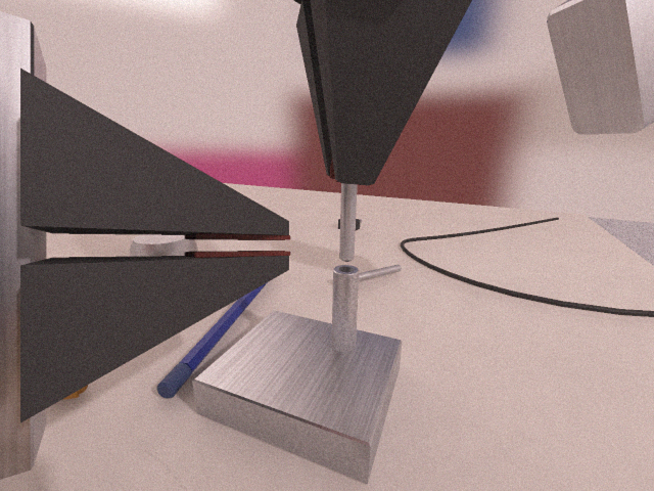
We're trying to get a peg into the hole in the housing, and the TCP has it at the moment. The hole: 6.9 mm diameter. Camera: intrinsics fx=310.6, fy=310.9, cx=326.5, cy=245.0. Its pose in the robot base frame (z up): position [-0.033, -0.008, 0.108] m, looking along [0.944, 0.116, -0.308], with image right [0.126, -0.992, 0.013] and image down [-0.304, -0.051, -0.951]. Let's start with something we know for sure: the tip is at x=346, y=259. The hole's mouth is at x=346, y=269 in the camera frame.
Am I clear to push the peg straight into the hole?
Yes. It's lined up and straight, so guide it straight in.
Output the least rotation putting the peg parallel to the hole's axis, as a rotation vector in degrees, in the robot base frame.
[0, 0, 0]
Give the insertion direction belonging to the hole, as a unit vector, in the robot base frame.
[0.00, 0.00, -1.00]
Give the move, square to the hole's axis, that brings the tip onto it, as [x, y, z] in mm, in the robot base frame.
[-0.1, 0.1, 0.0]
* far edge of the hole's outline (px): x=346, y=266
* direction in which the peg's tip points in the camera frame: [-0.01, 0.95, 0.31]
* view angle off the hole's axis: 68 deg
